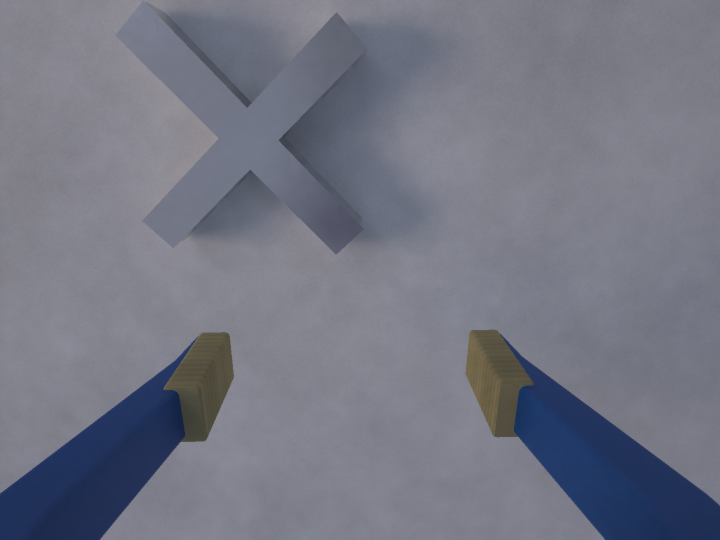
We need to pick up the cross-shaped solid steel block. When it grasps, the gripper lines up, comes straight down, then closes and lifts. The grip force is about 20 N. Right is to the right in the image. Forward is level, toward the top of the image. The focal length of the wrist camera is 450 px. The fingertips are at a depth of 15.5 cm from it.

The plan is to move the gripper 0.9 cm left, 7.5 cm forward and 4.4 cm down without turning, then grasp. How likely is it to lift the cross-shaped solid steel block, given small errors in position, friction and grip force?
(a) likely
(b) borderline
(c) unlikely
c

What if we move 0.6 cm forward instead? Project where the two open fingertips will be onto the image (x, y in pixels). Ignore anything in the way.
(230, 339) and (468, 337)

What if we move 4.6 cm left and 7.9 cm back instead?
(133, 533) and (336, 529)

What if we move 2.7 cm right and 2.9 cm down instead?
(316, 318) and (514, 316)

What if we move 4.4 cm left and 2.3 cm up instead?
(62, 397) and (339, 393)

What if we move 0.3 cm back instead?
(233, 363) and (466, 360)

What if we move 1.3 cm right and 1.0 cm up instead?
(265, 371) and (514, 368)

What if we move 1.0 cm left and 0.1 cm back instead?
(202, 358) and (437, 356)

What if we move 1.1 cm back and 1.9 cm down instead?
(246, 355) and (453, 353)
